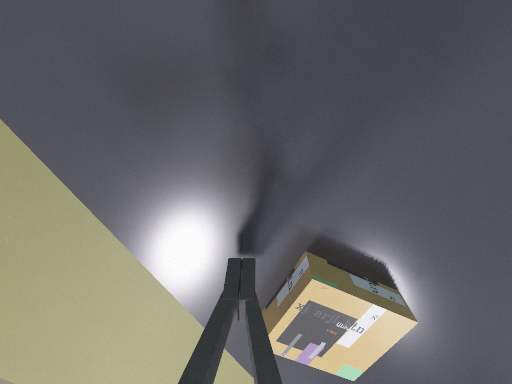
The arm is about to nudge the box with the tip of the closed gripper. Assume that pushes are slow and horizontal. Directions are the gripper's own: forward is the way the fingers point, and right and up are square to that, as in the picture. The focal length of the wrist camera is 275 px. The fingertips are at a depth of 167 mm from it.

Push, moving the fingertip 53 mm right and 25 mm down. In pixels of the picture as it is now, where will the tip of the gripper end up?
(325, 299)

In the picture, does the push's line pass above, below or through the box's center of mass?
Above it

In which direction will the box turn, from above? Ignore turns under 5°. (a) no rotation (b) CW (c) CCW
b
